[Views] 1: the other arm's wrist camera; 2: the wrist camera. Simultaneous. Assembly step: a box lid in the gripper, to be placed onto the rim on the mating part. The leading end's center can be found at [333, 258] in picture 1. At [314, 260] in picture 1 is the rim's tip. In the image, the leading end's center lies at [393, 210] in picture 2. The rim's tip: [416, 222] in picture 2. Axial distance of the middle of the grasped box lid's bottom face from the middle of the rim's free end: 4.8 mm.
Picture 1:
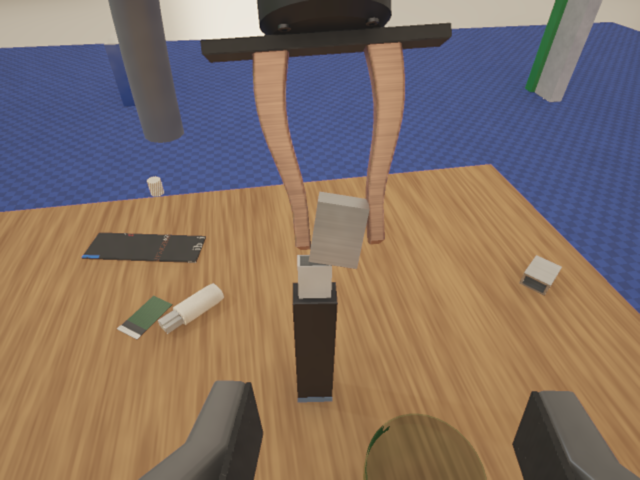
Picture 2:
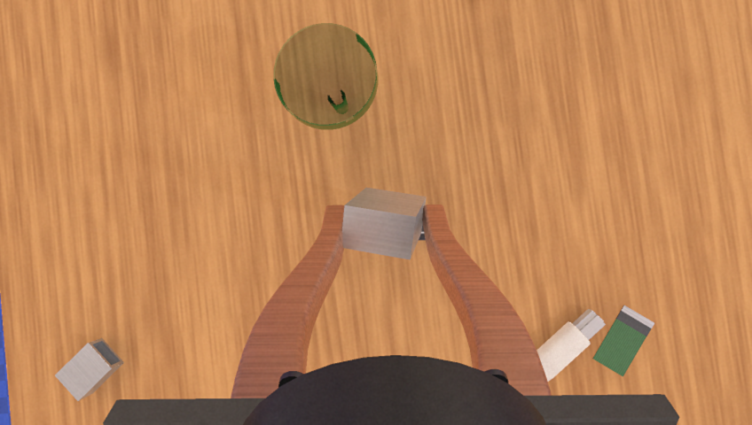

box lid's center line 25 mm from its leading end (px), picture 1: [341, 210]
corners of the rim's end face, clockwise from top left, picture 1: [297, 255], [331, 254], [332, 266], [297, 266]
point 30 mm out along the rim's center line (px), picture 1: [314, 212]
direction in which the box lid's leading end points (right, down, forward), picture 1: [-0.14, 0.90, 0.41]
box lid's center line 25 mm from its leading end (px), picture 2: [380, 228]
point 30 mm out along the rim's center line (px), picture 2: [419, 221]
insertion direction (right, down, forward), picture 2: [0.04, 0.04, 1.00]
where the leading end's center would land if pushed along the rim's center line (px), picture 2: [394, 210]
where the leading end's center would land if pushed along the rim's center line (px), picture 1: [332, 266]

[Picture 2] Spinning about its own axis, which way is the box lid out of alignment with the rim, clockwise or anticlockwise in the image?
It's out clockwise.

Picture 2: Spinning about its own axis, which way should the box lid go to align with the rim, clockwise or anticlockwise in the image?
It should go anticlockwise.

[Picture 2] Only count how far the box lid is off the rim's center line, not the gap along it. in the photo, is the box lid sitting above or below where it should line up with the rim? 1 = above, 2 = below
1

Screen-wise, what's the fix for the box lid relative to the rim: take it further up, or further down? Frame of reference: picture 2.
Take it further down on the screen.

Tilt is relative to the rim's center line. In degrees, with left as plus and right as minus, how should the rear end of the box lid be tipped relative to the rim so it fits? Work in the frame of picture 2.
-8.9°

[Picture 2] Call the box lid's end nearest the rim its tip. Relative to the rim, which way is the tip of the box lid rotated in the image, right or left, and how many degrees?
Right, 8.9 degrees

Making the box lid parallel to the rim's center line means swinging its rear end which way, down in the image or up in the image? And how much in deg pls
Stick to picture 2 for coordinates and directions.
up, 15.7°

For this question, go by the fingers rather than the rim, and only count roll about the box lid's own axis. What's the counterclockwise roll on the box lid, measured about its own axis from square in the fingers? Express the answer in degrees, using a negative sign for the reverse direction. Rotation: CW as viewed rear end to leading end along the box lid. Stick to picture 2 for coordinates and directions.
-6.7
